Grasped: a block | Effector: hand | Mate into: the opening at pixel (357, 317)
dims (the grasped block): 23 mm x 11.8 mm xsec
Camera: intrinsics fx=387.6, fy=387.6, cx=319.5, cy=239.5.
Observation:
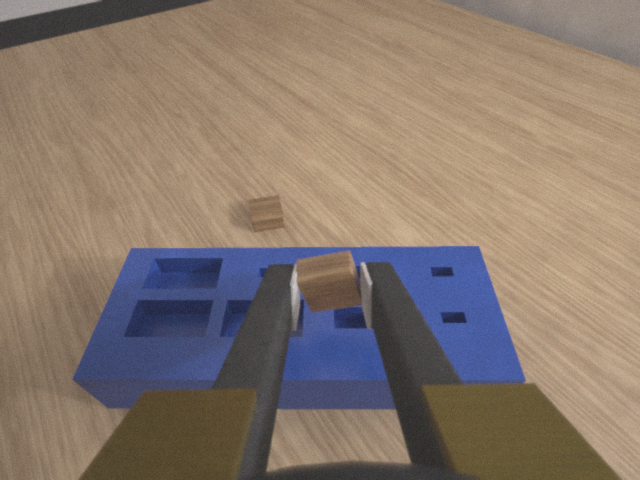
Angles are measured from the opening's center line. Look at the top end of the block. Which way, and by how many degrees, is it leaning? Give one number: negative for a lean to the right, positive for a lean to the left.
+13°
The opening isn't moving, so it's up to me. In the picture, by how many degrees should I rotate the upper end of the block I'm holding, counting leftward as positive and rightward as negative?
-13°
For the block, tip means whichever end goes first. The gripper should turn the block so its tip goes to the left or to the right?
So the tip goes to the left.
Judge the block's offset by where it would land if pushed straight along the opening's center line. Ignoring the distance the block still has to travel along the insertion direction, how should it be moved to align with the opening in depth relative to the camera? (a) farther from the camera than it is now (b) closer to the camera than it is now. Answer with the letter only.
a
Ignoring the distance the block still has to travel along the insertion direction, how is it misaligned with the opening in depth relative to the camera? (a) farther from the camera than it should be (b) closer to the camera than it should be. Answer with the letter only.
b
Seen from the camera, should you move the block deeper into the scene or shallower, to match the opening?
Deeper
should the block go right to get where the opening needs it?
yes
